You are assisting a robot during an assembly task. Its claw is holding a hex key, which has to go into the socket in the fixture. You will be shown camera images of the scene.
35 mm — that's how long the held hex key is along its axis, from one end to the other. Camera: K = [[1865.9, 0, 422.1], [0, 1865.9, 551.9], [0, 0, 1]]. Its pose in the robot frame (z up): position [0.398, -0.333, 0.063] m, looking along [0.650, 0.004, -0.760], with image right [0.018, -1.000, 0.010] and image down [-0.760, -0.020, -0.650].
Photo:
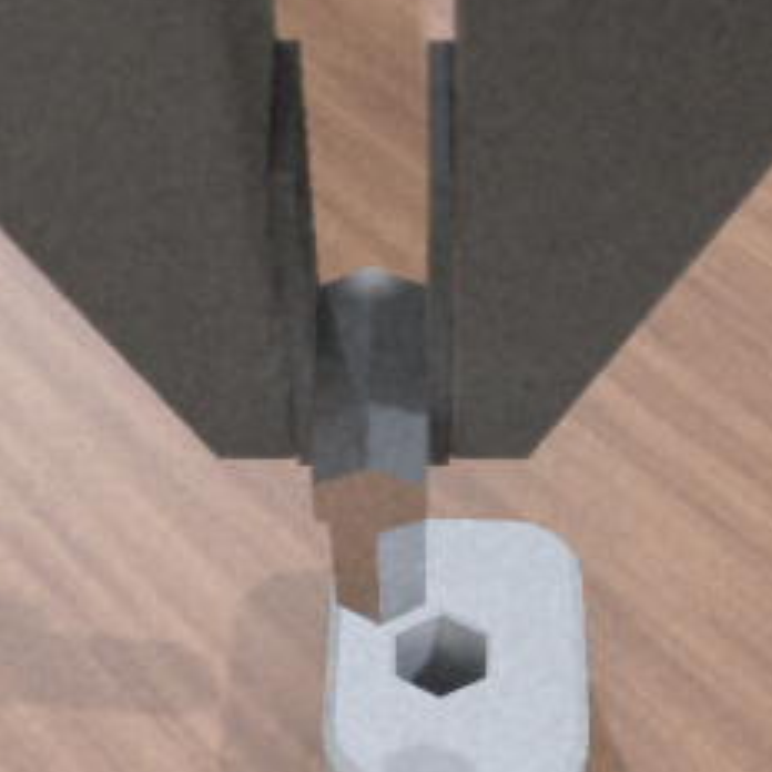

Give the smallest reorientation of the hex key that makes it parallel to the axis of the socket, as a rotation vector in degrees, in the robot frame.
[0, 12, 0]
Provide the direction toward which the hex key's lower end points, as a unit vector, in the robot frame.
[0.20, -0.01, -0.98]
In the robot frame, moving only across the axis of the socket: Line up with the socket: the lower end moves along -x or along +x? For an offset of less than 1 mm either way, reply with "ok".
ok
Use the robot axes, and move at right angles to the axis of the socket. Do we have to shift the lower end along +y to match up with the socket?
No
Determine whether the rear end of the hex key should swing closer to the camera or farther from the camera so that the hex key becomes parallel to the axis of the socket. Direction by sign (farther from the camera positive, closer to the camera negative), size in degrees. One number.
12
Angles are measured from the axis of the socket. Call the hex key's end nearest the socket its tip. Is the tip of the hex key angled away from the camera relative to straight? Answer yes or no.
yes
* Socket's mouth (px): (440,652)
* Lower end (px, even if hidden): (381,583)
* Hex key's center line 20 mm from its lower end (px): (375,448)
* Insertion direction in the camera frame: [-0.01, 0.65, 0.76]
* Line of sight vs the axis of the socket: 37°
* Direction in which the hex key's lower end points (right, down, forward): [0.00, 0.48, 0.88]
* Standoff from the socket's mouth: 8.9 mm
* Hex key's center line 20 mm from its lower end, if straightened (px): (379,401)
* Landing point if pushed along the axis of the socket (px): (382,652)
